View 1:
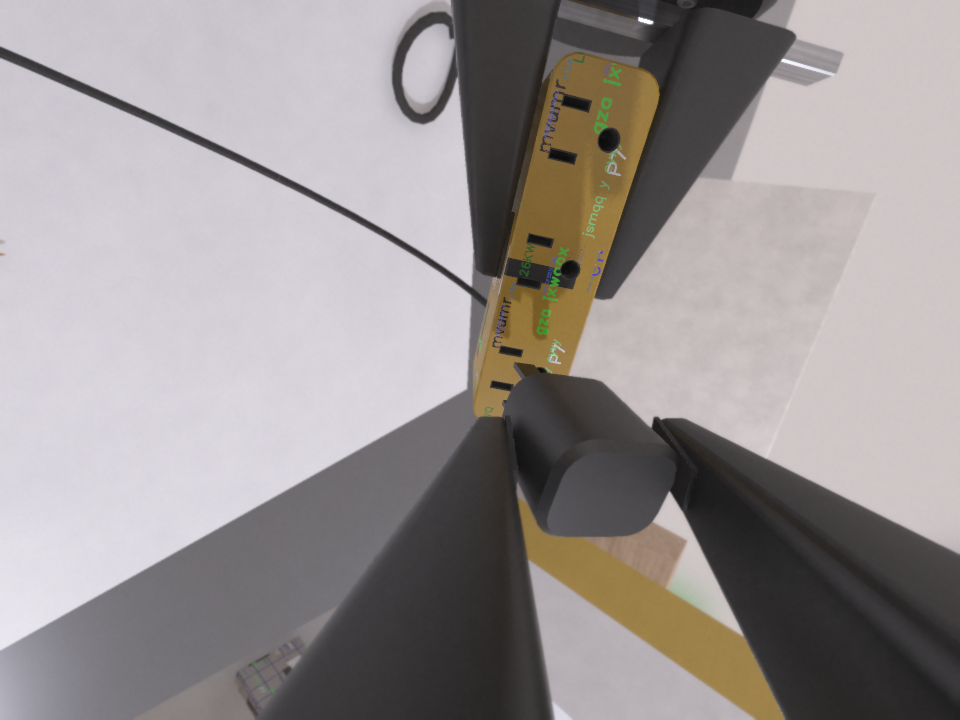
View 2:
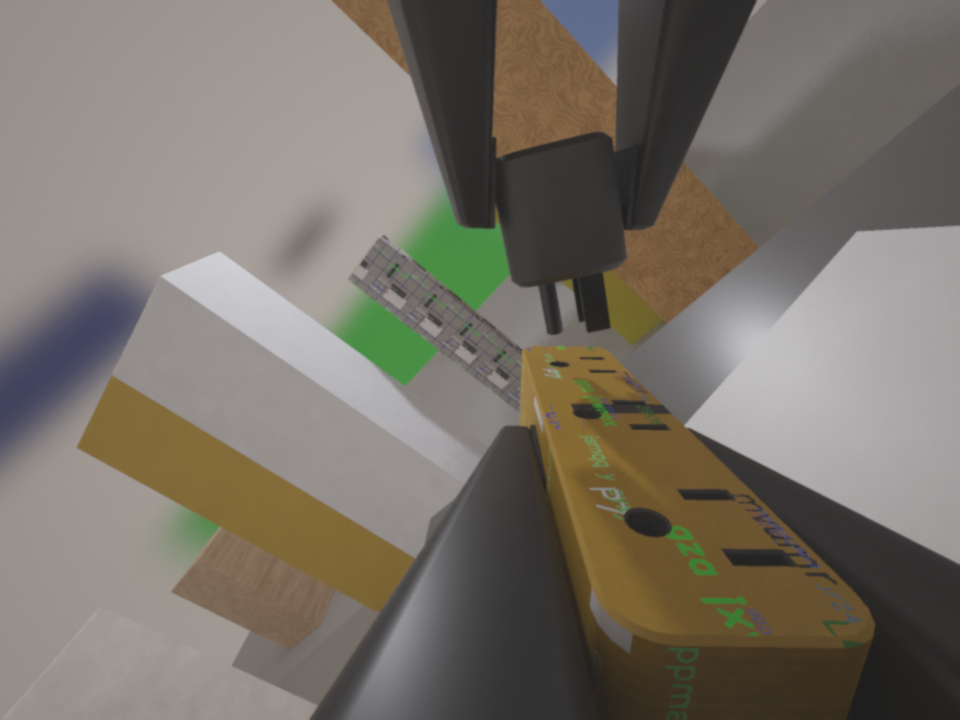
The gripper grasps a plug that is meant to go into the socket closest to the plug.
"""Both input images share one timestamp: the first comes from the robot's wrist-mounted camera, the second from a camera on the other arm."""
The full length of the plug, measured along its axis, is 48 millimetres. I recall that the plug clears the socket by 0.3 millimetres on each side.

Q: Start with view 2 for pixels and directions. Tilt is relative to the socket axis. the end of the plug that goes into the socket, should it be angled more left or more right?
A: left

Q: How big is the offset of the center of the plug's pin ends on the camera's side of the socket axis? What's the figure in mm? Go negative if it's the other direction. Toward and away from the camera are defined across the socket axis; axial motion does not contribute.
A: 1

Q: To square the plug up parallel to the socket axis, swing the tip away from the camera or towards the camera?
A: Towards
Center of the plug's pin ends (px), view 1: (532,385)
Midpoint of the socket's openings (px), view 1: (521,371)
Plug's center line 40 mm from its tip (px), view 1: (595,472)
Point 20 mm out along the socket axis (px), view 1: (528,402)
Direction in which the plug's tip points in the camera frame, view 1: [-0.24, -0.41, 0.88]
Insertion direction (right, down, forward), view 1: [-0.02, -0.39, 0.92]
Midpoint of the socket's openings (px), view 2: (579,364)
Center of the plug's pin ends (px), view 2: (575,328)
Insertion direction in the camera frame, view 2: [-0.01, 0.96, 0.27]
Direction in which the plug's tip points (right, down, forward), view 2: [0.22, 0.94, 0.28]
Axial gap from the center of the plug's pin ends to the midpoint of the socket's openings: 11 mm
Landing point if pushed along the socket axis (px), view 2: (573,365)
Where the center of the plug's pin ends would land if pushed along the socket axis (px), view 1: (528,370)

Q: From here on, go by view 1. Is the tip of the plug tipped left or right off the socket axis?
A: Left

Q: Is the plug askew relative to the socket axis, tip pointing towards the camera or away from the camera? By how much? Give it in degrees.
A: Towards, 5°

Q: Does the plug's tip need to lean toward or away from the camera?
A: It needs to lean away from the camera.

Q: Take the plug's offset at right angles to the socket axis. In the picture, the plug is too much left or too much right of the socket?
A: Too much right

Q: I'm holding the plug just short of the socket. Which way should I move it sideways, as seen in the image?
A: Left.
